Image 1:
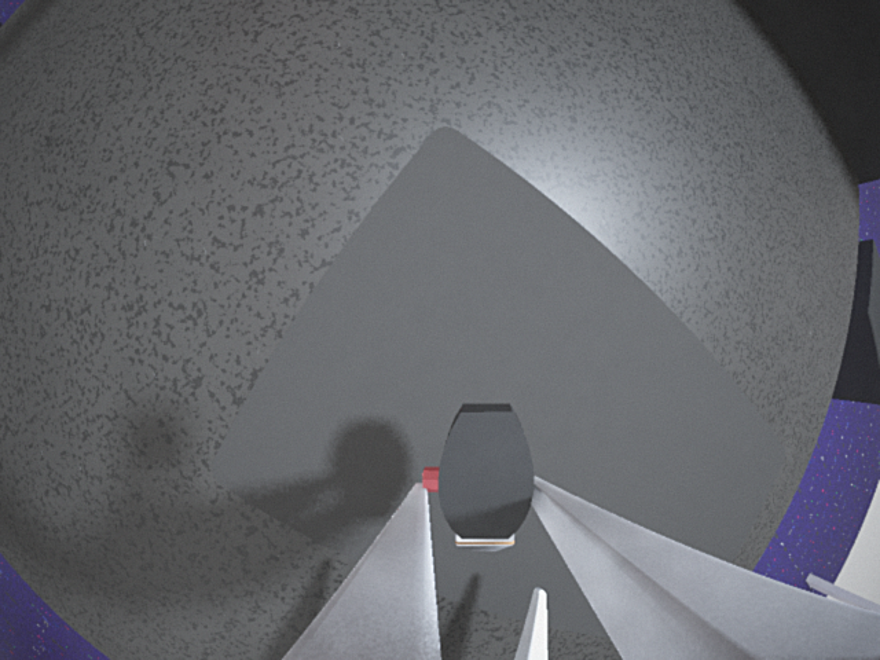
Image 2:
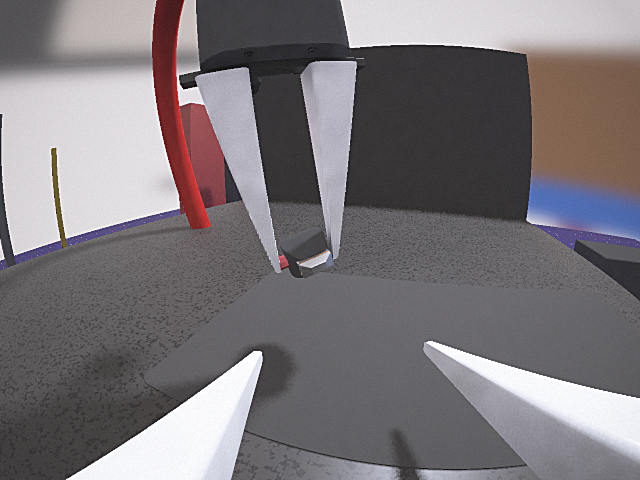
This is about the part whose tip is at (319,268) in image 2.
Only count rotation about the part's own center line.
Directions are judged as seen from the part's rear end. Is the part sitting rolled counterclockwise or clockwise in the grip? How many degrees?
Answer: 10 deg clockwise
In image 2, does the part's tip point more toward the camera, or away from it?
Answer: toward
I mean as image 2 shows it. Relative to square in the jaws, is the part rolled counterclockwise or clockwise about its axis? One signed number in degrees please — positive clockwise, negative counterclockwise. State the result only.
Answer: -10
